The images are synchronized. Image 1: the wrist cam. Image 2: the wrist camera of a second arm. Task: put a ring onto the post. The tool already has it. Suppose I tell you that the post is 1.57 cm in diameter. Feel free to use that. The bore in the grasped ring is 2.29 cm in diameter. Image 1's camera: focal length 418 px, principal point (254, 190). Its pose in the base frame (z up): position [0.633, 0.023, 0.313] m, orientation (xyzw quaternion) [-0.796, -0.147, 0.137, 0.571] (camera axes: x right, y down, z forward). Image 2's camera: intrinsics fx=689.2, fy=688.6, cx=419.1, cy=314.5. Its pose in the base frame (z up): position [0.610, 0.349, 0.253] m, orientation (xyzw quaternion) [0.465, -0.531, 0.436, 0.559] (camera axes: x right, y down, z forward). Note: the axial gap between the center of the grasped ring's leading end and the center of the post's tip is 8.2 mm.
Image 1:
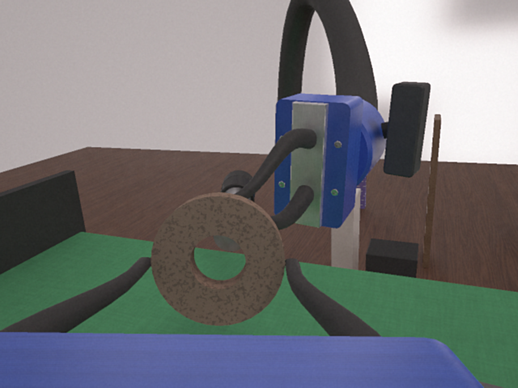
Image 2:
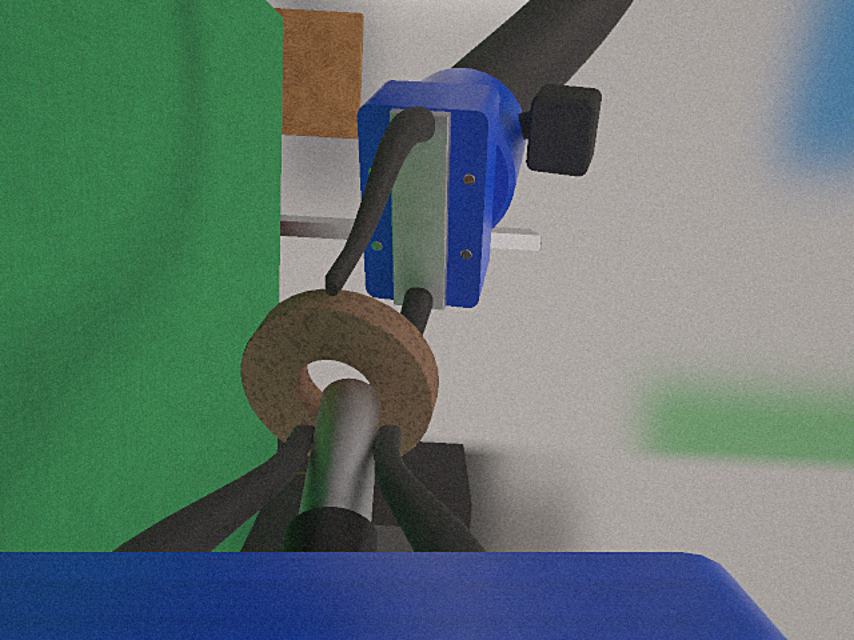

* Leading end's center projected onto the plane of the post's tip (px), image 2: (331, 413)
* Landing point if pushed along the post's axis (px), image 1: (222, 246)
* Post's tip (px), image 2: (350, 401)
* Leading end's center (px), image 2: (334, 393)
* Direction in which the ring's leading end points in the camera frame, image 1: [0.02, -0.15, 0.99]
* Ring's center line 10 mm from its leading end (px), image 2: (344, 372)

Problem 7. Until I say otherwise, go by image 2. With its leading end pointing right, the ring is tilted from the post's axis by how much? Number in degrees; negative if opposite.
-11.0

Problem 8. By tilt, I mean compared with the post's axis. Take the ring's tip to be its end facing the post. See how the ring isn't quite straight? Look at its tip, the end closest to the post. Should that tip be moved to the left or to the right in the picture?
Right
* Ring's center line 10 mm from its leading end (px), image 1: (217, 262)

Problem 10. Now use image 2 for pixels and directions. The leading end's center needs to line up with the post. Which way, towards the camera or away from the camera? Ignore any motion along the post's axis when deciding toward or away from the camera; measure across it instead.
Towards
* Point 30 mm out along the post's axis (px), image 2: (358, 337)

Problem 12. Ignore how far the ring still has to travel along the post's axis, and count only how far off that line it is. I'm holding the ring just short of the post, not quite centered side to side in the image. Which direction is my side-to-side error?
Leftward.
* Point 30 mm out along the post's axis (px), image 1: (224, 270)
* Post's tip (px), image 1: (230, 235)
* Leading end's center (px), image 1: (220, 254)
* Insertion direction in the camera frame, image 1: [0.02, -0.34, 0.94]

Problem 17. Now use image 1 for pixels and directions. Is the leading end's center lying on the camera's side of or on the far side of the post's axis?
Far side

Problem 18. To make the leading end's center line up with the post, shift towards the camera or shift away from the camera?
Towards

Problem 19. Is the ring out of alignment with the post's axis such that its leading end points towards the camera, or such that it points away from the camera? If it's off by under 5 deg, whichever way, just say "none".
Away

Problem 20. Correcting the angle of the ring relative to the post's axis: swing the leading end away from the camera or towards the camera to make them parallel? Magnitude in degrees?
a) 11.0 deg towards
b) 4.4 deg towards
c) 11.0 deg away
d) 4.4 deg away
a
